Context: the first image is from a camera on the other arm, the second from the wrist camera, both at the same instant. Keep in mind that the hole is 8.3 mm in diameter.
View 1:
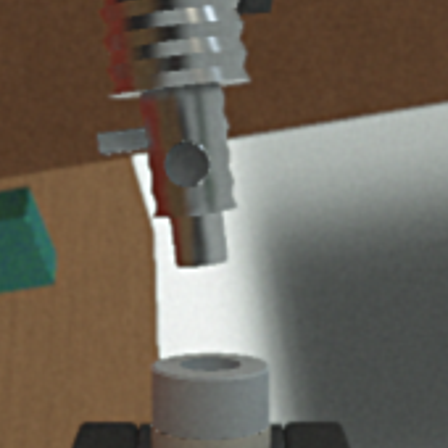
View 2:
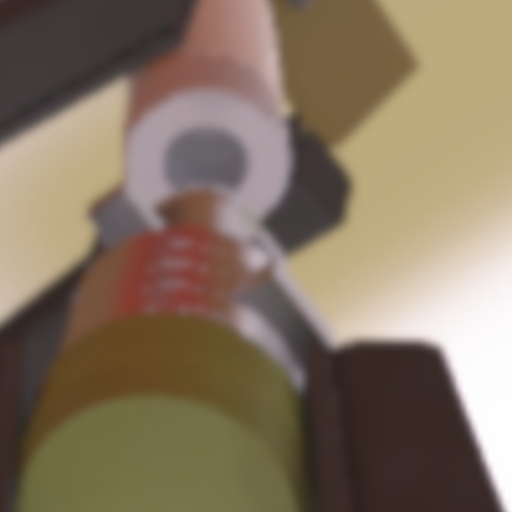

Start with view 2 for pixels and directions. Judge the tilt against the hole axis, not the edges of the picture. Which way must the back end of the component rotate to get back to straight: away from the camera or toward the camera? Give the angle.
Away from the camera, 6°
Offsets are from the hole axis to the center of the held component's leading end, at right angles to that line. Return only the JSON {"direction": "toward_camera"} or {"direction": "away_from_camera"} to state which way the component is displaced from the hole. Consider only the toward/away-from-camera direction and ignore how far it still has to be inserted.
{"direction": "toward_camera"}
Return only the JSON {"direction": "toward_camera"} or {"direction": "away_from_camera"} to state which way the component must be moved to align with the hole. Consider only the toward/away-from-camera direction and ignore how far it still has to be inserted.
{"direction": "away_from_camera"}
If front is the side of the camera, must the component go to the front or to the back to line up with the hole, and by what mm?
To the back, 1.3 mm.
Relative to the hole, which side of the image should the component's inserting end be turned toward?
Left
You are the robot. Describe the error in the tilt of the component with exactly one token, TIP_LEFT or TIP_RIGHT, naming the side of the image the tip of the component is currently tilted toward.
TIP_RIGHT
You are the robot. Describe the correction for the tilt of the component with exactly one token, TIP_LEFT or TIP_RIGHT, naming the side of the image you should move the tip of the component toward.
TIP_LEFT
